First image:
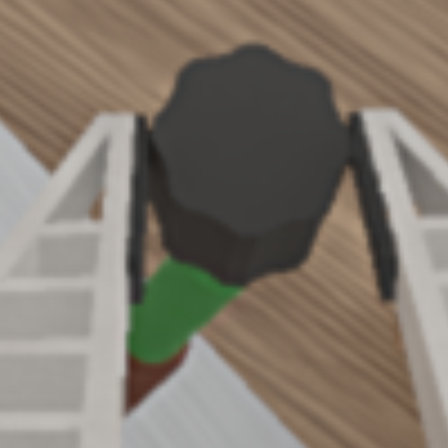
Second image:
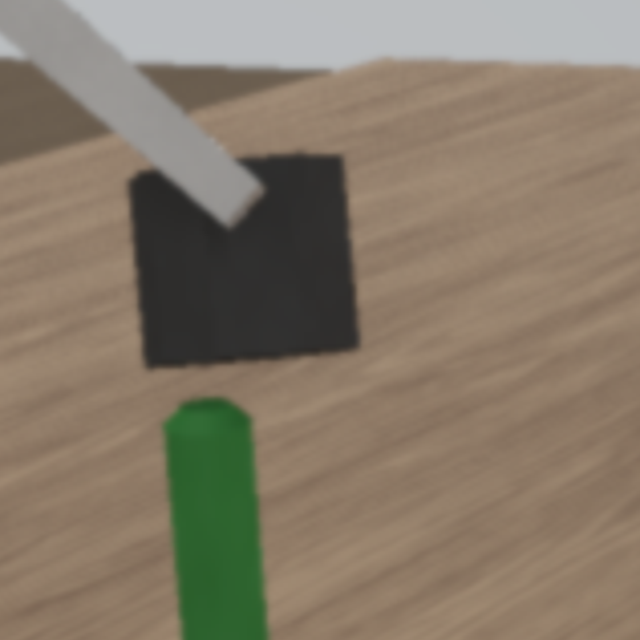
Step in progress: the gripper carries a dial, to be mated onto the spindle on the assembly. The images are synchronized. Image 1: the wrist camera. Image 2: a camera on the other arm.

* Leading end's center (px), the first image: (237,195)
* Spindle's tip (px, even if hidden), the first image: (228,249)
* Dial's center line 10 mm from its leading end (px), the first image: (245,163)
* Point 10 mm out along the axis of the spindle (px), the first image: (261,216)
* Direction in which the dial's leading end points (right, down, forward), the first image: [-0.05, 0.52, 0.85]
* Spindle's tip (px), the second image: (205,404)
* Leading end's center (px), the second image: (251,360)
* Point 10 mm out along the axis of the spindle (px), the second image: (197,300)
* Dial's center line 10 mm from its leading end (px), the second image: (242,252)
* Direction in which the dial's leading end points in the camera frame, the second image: [0.09, 1.00, 0.00]
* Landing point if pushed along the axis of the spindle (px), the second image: (255,401)
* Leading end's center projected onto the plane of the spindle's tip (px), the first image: (225,209)

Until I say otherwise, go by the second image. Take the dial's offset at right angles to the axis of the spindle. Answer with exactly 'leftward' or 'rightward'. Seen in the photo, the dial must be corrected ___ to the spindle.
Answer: leftward

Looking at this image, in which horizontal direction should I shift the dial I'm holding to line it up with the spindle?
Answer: To the left.

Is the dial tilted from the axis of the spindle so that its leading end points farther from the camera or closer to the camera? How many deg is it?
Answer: 16 deg closer

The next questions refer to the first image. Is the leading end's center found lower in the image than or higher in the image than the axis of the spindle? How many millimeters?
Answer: 4.6 mm higher

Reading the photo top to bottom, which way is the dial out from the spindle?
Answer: Toward the top

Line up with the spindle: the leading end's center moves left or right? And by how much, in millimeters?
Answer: 0.3 mm right
